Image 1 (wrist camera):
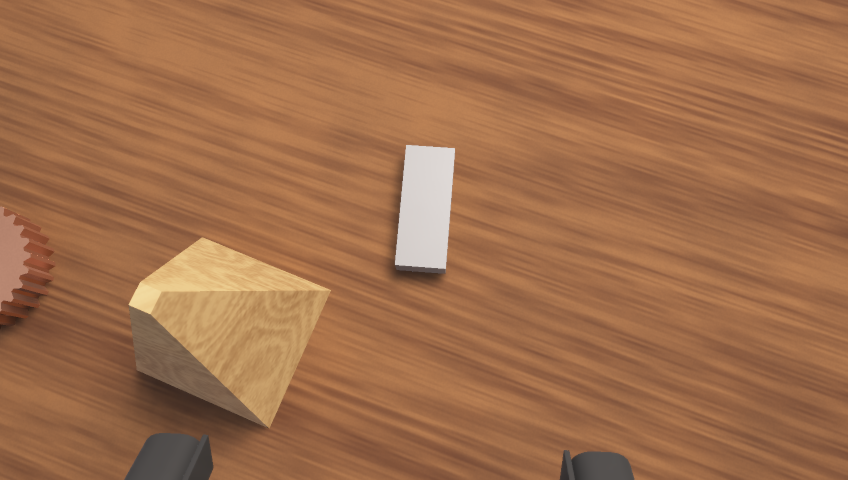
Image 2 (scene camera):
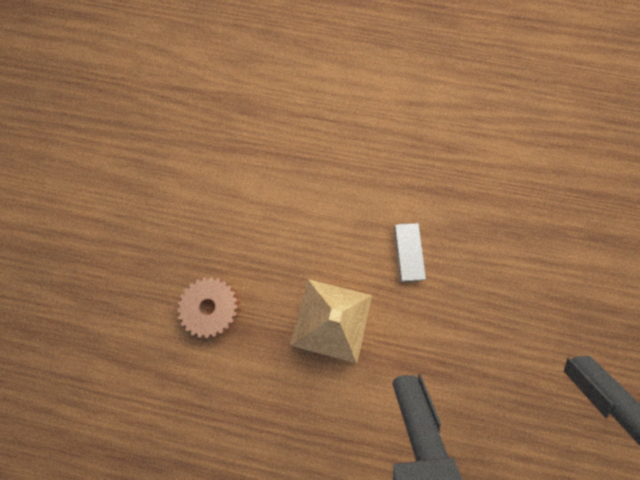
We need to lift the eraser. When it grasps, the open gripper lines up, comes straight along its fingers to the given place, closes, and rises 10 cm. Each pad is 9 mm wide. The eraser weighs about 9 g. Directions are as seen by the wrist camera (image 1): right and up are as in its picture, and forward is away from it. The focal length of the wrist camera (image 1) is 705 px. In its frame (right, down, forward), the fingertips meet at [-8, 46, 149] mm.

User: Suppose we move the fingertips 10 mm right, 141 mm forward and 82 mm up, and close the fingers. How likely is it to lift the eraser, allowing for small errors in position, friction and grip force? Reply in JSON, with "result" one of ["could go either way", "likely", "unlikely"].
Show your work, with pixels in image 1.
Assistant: Open fingertips: [339, 149] and [519, 154]
Their height above the table: 10 mm
Way in: clear.
The fingers overlap it by 5 mm from their tips.
Width at the pads: 20 mm
Once gripped, the pads press on it head-on.
Weight: about 9 g
Center of mass: [425, 209]
The pads can hold that.
Answer: {"result": "likely"}
